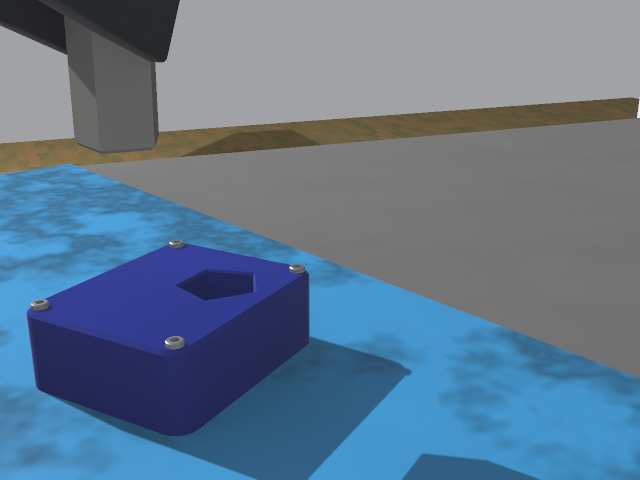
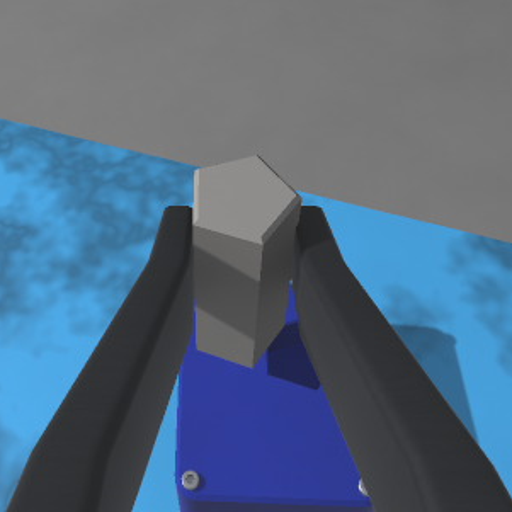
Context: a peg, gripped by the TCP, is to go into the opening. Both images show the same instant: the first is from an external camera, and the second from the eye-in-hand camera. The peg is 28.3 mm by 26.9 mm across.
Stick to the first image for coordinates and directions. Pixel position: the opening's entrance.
[220, 283]

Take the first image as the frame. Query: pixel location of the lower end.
[120, 144]

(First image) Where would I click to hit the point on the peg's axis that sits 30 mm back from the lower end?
[114, 53]

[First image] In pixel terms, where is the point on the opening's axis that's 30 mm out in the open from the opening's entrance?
[216, 203]

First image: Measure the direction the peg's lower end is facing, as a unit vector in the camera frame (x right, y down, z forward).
[-0.02, 0.94, 0.34]

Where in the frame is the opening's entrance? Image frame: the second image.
[300, 351]

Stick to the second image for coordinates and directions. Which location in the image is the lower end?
[235, 326]

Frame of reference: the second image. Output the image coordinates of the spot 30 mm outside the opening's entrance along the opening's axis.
[306, 309]

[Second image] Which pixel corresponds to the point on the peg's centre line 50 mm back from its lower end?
[240, 230]

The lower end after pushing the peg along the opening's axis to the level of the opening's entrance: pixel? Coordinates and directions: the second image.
[235, 399]

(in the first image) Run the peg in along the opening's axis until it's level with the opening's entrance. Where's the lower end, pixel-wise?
[132, 287]

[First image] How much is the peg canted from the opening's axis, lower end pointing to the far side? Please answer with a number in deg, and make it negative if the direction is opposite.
+1

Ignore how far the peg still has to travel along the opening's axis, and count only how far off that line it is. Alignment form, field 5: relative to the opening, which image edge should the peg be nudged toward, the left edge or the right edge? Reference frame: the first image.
Right edge

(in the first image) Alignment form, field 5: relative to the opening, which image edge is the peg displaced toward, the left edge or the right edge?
Left edge

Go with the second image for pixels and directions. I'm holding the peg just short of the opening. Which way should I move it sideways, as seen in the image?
Right.

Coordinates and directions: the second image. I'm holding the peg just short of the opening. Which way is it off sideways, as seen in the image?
Left.
